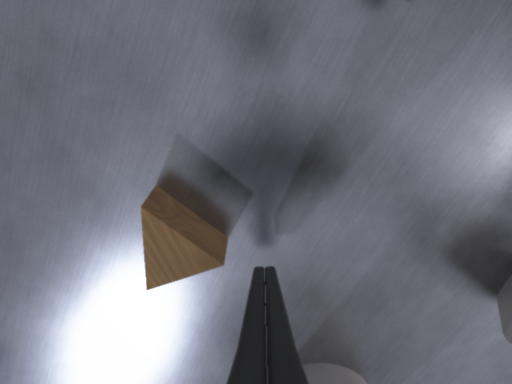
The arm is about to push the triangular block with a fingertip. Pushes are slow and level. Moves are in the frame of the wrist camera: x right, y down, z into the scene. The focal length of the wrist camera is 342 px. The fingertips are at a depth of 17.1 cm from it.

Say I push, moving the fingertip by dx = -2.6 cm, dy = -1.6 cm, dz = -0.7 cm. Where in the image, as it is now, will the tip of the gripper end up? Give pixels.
(210, 244)

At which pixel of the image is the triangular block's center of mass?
(176, 242)

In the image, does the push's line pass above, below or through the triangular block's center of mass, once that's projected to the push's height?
Above it

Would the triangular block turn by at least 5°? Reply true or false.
true
